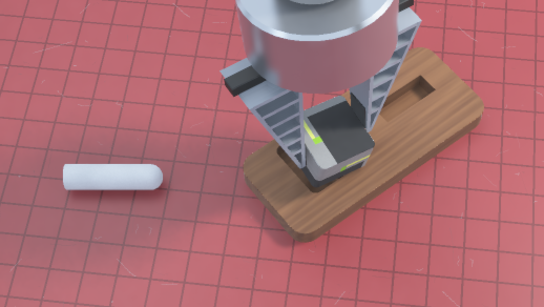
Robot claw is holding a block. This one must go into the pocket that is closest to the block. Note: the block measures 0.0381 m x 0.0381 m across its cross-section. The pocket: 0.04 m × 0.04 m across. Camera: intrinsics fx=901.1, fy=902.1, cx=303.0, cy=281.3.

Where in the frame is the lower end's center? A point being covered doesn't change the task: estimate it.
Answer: (324, 151)
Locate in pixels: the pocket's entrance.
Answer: (320, 154)
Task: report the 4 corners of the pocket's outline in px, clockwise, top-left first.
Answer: (273, 149), (325, 115), (367, 159), (314, 195)
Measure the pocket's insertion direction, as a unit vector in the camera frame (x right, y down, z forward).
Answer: [0.01, 0.41, 0.91]
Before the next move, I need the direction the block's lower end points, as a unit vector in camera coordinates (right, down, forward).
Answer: [-0.18, 0.38, 0.91]
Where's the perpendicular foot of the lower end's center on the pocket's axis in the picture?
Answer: (320, 147)
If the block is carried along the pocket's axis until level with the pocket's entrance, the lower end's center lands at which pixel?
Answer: (324, 158)
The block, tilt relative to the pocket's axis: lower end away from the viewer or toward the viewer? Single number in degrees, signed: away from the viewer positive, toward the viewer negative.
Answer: +1
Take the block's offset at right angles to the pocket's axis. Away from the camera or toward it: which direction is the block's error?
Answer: Toward the camera.
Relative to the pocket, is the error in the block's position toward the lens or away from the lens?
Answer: Toward the lens
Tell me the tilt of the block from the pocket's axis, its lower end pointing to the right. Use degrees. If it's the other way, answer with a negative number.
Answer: -11
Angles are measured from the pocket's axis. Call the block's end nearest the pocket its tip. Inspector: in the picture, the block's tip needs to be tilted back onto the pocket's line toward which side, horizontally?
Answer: Right
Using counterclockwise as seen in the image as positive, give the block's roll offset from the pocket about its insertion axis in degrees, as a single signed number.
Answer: -6
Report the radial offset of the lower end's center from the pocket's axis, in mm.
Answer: 3.3
